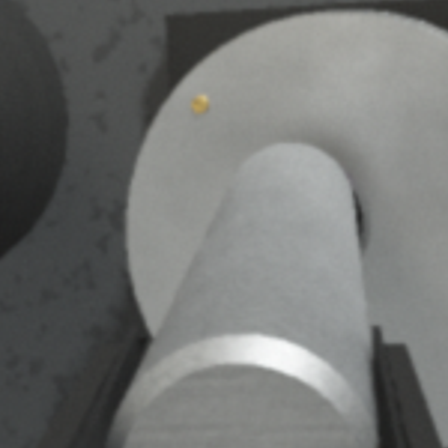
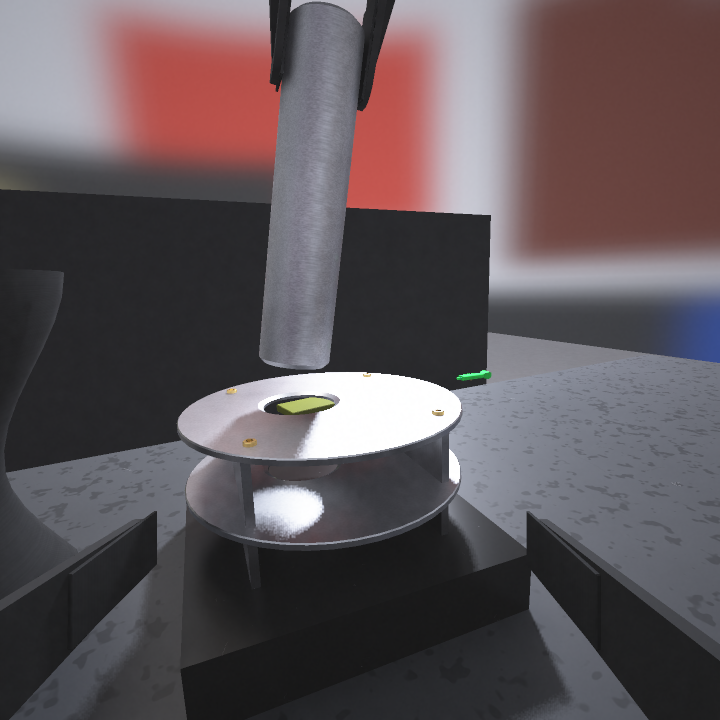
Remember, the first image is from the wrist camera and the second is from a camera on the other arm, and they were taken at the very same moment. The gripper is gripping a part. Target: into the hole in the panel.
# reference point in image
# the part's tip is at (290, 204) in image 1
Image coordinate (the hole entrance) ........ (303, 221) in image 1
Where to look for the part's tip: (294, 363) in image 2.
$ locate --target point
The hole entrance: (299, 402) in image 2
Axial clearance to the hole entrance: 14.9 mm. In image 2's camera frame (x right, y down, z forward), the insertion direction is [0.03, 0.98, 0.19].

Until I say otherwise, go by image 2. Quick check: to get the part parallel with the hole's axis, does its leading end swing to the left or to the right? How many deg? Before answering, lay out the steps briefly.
Leading end at (294, 363)
50 mm back along its center line: (305, 240)
If it were straight, that would be at (286, 238)
The difference has a component of 19.5 px to the right
At about 2.55 px/mm, that's 19.5 / 2.55 = 7.6 mm
Its rear end leans asin(7.6 / 50) = 9° that way, so its leading end points to the left
Answer: Right, 9°
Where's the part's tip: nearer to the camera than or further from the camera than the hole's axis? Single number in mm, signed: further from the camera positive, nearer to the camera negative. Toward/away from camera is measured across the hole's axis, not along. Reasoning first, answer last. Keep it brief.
Image 2: leading end at (294, 363), hole at (299, 402)
Image 1: leading end at (290, 204), hole at (303, 221)
Let g be the gap along the axis, d the offset away from image 2's camera, and s the offset to the right in image 2
s ≈ -1.2 mm
In image 2 it looks 16.3 mm out along the axis: 0.96 g + 0.28 d = 16.3
In image 1 it looks -1.0 mm out along the axis: 0.28 g - 0.83 d - 0.49 s = -1.0
Solving: g = 15.0 mm, d = 7.0 mm
Answer: 7.0
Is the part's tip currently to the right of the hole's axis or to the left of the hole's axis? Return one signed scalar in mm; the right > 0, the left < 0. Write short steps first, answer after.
Leading end at (294, 363), hole at (299, 402)
Gap along the axis ≈ 14.9 mm
Pushed straight in, it lands at (296, 397)
Its miss has a component of 3.0 px to the left
Scale that way ≈ 2.44 px/mm
Offset = 3.0 / 2.44 = 1.2 mm
Answer: -1.2
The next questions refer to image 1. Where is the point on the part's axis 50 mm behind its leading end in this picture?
(279, 266)
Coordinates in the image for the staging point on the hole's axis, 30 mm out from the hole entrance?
(278, 251)
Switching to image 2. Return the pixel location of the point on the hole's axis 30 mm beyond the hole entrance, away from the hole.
(295, 328)
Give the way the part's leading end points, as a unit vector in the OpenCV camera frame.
[-0.12, 0.98, 0.16]
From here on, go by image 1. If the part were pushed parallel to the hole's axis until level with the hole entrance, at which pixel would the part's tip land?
(302, 192)
